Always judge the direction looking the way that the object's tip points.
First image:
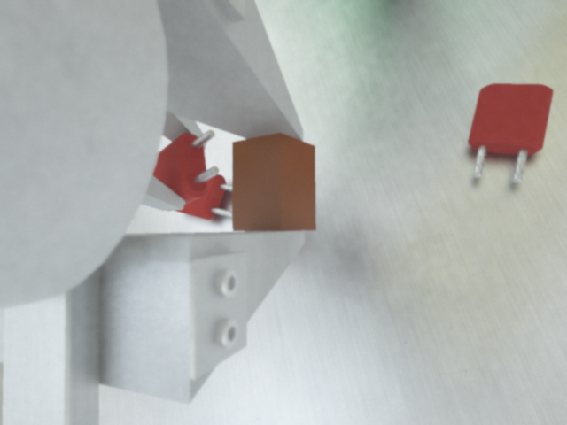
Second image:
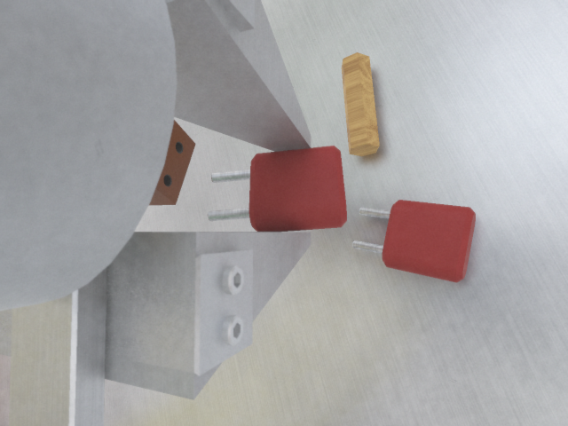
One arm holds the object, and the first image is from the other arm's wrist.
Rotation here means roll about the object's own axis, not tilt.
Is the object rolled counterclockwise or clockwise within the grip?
clockwise

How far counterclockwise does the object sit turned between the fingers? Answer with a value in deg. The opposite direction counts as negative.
-24.7
